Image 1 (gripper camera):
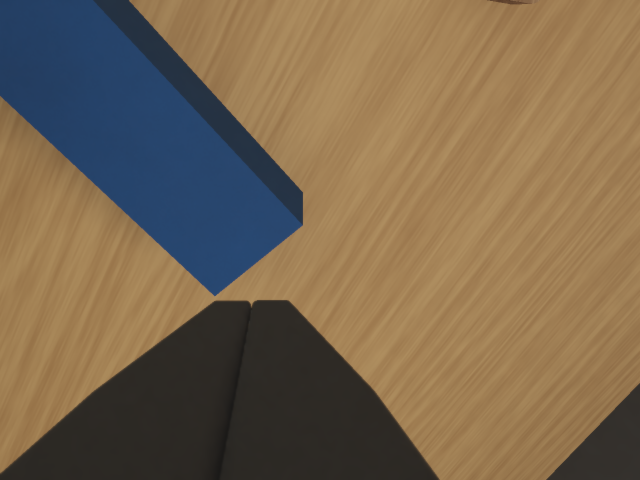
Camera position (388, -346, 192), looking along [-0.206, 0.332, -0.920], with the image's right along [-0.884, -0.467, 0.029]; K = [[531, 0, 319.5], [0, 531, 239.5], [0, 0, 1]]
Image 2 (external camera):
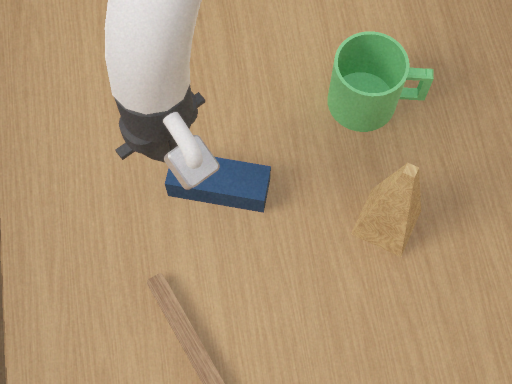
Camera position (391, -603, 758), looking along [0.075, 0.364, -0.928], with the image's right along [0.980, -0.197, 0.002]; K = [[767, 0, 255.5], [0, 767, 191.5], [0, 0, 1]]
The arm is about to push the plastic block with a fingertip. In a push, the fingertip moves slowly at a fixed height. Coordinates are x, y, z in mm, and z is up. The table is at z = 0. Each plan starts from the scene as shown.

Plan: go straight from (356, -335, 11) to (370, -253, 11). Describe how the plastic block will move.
It slides, and turns clockwise by about 40° (seen from above).

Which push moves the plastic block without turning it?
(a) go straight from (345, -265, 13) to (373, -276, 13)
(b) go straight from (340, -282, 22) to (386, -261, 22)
(a)
